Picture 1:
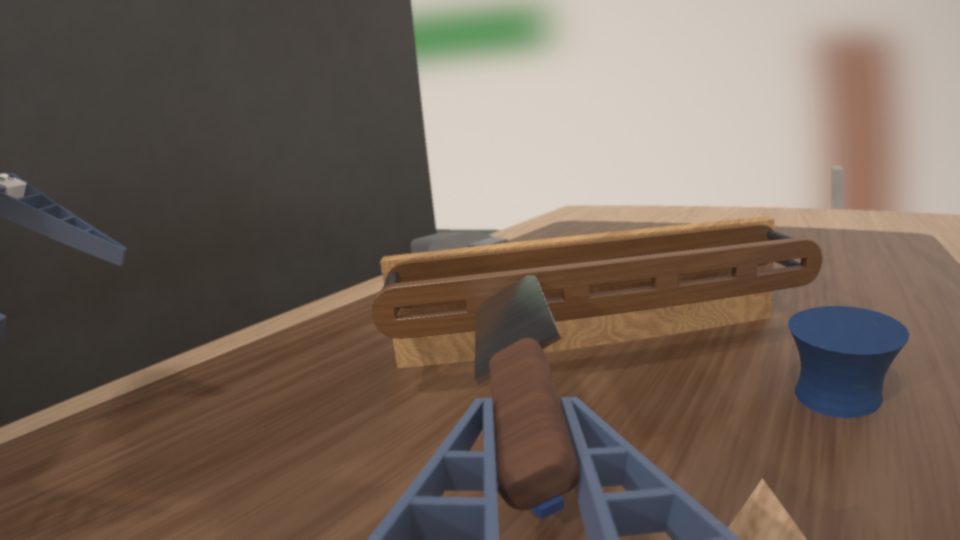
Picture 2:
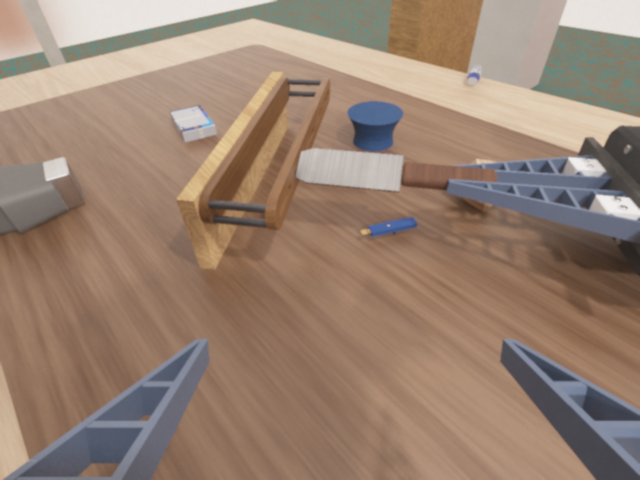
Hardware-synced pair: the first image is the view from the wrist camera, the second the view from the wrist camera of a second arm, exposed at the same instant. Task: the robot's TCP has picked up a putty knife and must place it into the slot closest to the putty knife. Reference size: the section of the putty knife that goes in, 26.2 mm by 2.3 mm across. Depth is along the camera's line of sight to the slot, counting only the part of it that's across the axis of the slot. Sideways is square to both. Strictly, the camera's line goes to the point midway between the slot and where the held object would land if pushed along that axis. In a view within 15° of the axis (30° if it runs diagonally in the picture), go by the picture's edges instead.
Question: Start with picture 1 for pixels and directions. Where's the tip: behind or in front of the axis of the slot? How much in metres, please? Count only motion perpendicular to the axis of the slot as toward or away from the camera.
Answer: in front, 0.008 m

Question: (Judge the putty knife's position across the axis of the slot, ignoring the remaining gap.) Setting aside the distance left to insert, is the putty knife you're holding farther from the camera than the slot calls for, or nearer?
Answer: Nearer

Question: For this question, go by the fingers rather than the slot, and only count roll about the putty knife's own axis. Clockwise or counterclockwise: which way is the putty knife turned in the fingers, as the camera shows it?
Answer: counterclockwise

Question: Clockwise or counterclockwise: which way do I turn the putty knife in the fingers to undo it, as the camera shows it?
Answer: clockwise

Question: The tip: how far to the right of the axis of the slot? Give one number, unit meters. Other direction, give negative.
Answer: -0.007

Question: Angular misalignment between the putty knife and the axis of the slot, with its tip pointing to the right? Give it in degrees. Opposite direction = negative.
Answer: 2.1

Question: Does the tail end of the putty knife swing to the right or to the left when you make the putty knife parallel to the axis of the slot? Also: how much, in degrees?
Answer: right, 2.1°

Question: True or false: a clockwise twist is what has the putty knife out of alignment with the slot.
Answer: False

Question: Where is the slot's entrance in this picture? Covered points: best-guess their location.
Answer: (528, 299)

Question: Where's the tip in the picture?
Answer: (505, 289)

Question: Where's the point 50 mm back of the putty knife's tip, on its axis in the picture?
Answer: (513, 335)

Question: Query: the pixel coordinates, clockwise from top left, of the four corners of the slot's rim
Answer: (492, 297), (563, 289), (564, 300), (493, 309)

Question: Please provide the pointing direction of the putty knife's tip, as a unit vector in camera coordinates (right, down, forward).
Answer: [0.00, -0.23, 0.97]

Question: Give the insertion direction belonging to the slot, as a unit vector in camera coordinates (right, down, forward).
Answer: [-0.04, -0.23, 0.97]

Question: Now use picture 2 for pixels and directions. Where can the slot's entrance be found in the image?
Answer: (299, 164)

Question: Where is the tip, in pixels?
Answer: (298, 164)

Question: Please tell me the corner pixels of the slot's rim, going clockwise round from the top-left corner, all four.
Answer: (303, 151), (303, 157), (294, 179), (294, 173)

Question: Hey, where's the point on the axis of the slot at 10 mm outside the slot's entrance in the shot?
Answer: (313, 165)

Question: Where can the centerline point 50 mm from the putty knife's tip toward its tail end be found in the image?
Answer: (373, 171)

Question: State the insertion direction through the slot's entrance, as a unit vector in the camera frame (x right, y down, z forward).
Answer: [-0.98, -0.09, 0.15]

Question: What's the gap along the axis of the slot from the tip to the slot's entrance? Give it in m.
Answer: 0.002 m

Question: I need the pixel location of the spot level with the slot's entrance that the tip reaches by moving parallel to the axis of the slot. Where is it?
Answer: (295, 164)

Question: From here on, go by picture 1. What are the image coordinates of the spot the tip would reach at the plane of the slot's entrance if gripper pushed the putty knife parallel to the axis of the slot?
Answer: (505, 288)

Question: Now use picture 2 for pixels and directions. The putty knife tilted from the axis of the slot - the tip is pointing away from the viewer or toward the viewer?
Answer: away

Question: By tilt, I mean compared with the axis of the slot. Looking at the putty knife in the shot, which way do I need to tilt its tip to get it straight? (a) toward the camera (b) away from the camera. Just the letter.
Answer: a
